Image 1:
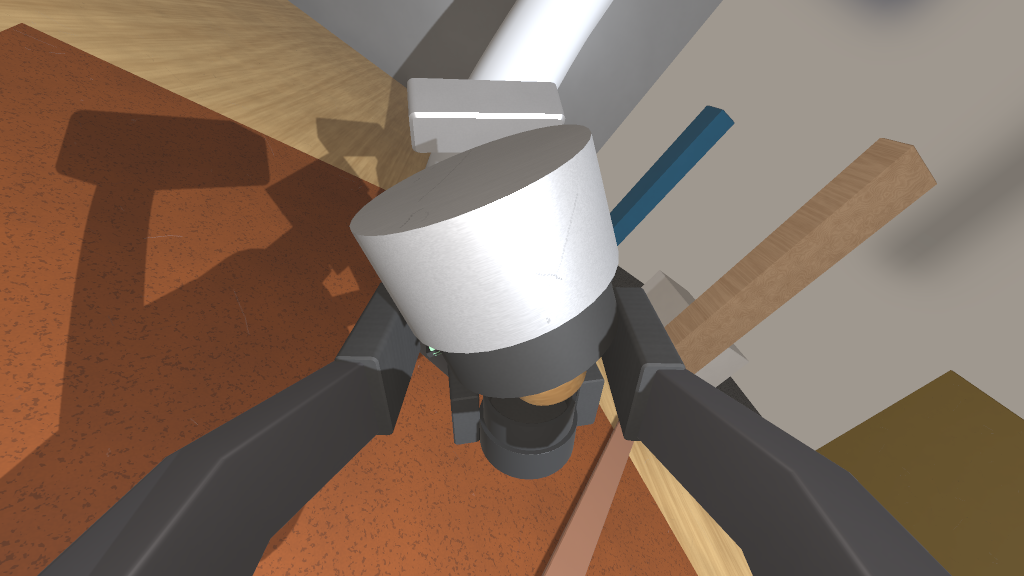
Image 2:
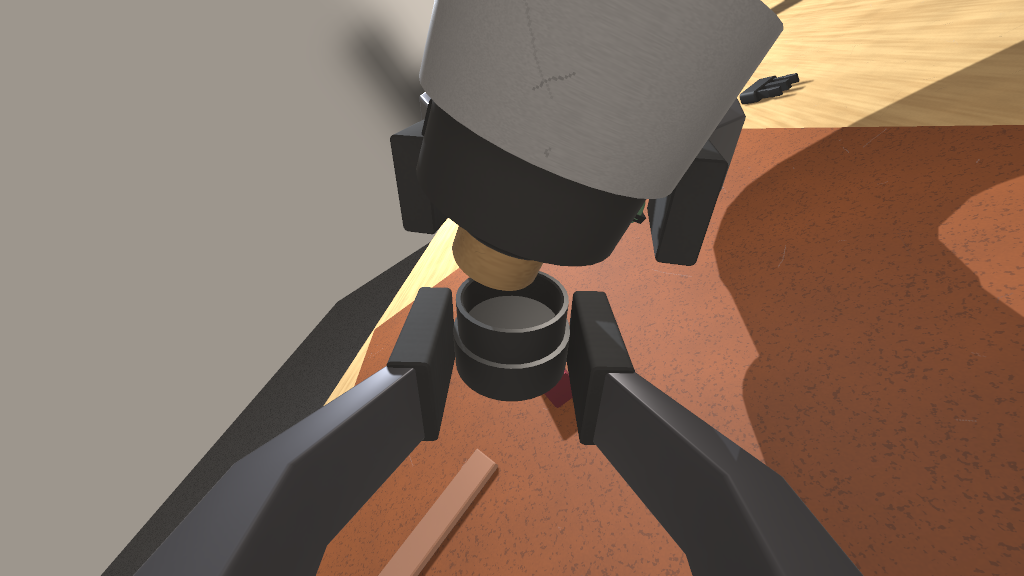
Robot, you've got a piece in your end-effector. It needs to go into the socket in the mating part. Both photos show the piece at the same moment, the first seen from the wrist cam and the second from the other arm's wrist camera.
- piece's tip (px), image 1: (549, 376)
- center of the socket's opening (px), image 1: (529, 388)
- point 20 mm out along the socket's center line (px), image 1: (532, 342)
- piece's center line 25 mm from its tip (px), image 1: (525, 315)
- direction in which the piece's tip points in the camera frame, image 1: [0.33, 0.81, 0.49]
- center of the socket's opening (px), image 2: (512, 295)
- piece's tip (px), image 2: (493, 262)
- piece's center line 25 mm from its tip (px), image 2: (528, 181)
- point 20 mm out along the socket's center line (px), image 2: (513, 230)
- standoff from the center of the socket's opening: 8 mm
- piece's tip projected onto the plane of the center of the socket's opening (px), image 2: (494, 287)
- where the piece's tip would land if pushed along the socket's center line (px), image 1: (548, 395)
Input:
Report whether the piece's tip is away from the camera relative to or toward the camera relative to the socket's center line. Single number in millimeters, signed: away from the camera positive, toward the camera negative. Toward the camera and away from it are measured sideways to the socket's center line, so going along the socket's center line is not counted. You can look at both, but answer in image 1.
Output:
-2
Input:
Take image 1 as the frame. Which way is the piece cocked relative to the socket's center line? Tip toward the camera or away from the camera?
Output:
away
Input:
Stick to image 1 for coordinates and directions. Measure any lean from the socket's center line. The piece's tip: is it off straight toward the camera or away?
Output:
Away, by 3°.
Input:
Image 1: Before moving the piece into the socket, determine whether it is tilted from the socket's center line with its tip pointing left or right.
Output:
right
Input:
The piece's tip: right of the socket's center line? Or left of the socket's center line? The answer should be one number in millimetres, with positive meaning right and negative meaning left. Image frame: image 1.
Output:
6
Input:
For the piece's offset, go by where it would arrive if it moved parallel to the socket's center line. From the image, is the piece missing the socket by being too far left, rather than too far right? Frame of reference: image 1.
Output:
No
